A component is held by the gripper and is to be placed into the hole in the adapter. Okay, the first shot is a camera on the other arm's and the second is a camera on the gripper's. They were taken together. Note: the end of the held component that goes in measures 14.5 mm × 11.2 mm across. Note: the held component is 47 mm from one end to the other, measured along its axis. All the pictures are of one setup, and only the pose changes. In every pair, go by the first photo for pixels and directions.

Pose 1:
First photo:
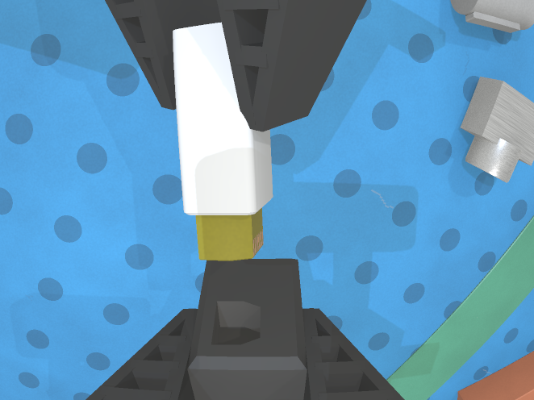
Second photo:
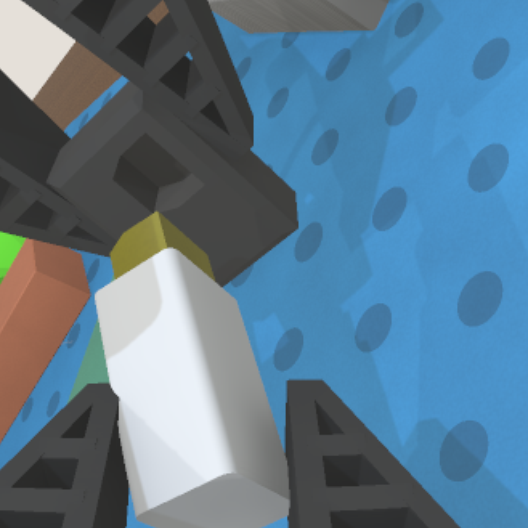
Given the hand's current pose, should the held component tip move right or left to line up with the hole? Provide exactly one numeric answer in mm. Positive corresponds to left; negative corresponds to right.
1

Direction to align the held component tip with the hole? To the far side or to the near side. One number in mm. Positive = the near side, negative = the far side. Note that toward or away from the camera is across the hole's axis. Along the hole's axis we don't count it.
3
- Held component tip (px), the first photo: (234, 251)
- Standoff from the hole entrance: 20 mm

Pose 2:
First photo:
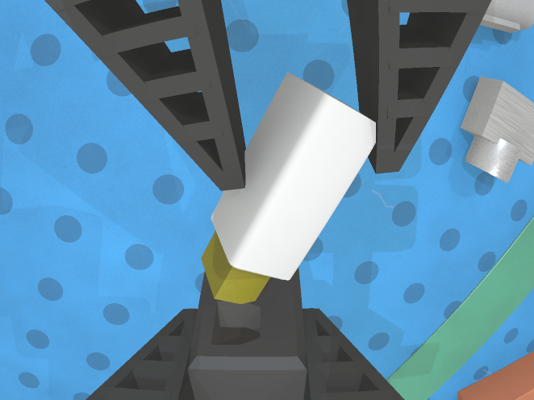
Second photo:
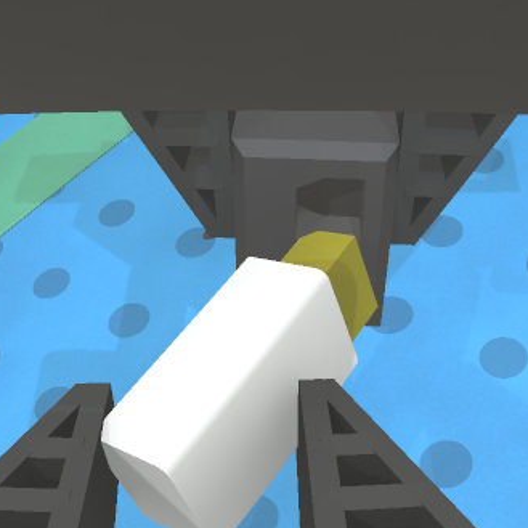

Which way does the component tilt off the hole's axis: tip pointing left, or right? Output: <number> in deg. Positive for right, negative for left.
-30

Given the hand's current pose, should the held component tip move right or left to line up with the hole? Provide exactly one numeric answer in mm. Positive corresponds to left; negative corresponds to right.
-1

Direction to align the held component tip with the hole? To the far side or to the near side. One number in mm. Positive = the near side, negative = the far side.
2
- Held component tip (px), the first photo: (228, 282)
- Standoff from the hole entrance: 12 mm

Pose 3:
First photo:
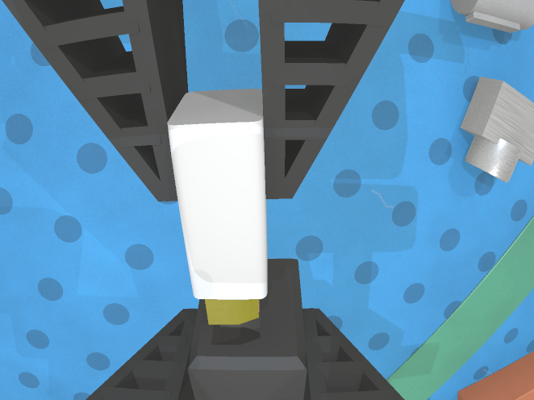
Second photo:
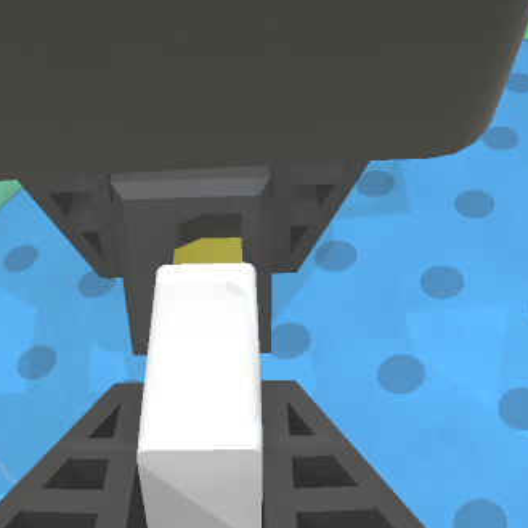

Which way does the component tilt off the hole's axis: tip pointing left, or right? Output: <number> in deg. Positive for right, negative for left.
0

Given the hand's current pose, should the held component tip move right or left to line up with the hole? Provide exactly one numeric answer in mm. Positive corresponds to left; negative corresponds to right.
0

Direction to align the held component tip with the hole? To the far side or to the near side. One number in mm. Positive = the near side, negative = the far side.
0
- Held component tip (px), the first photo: (235, 302)
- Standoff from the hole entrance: 7 mm

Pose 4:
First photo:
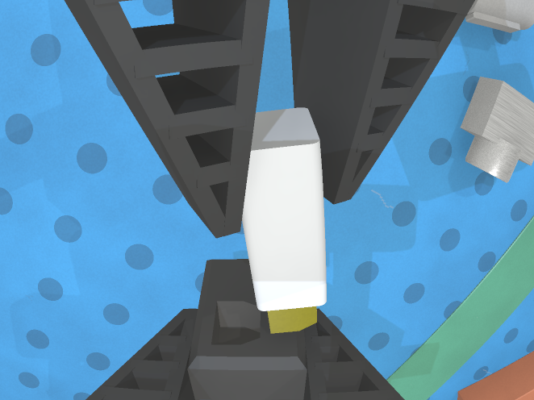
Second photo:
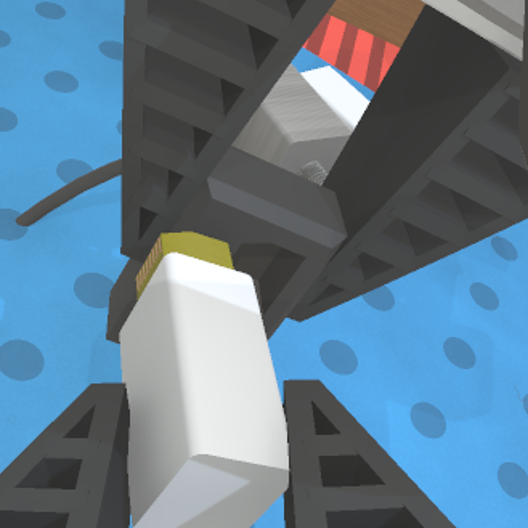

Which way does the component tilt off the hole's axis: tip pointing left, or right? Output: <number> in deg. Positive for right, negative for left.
6

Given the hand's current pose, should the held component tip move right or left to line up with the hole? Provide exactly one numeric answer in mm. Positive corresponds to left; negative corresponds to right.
14

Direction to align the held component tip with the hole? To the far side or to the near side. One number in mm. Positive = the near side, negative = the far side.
2
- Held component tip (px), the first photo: (292, 310)
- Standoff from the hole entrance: 2 mm

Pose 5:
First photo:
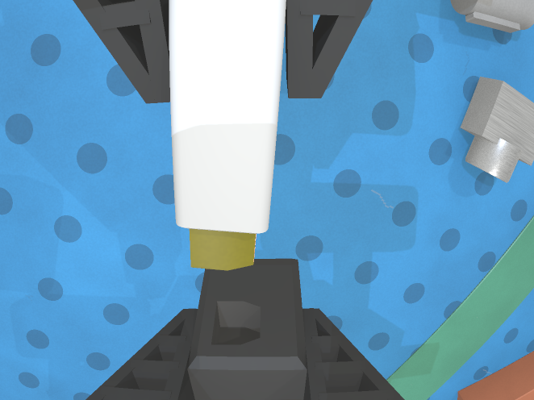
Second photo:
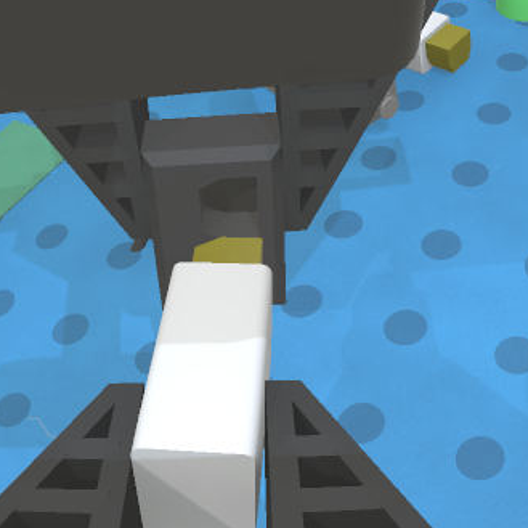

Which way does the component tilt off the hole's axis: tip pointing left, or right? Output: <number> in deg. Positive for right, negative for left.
-5

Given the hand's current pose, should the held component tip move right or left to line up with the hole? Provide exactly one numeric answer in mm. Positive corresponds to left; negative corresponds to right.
-1

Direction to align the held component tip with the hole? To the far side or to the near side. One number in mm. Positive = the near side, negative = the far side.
-6
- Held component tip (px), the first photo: (226, 246)
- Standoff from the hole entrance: 27 mm

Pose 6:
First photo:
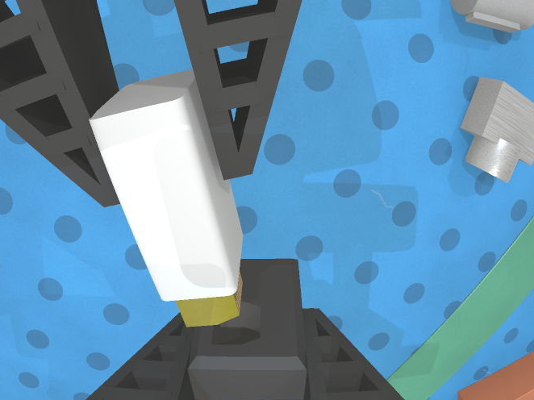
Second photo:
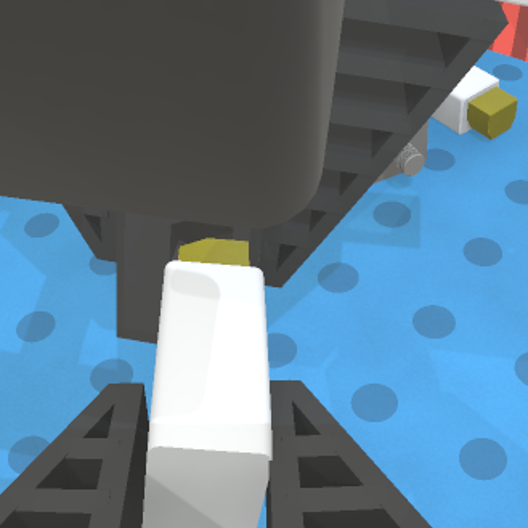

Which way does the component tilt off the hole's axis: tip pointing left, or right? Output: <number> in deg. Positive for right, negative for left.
8

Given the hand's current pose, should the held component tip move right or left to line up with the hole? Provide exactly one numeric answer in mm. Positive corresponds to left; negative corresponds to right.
-4

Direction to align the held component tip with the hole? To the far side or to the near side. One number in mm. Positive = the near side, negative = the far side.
-4
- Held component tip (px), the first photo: (216, 301)
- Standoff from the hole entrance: 12 mm
